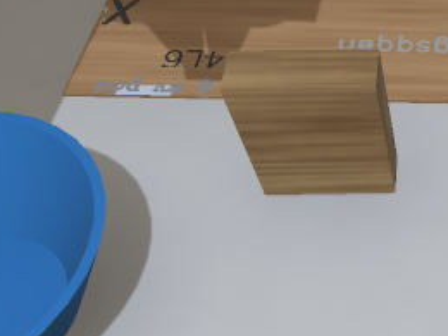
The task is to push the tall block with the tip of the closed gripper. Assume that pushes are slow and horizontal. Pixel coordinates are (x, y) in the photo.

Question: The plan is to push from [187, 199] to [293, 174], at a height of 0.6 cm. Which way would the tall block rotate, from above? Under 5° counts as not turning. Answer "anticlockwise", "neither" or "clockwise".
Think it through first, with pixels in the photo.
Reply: In the photo, it goes mostly right.
The center of mass is at [318, 126]. Projected to the push's height, it's at [329, 166].
The push's line passes through the center of mass.
Pushing right, through the center of mass, slides it with almost no turn.
Answer: neither
